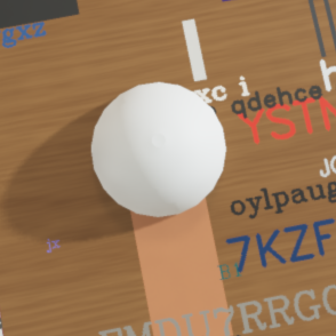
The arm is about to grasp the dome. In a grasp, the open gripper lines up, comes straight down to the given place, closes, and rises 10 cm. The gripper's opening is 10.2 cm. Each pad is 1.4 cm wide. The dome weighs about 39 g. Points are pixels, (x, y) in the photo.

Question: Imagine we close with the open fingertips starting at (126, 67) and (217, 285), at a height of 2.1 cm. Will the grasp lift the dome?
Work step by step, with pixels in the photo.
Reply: Way in: clear.
The fingers overlap it by 1.0 cm from their tips.
They meet a corner or a slope.
That's too steep for friction to hold.
Answer: No
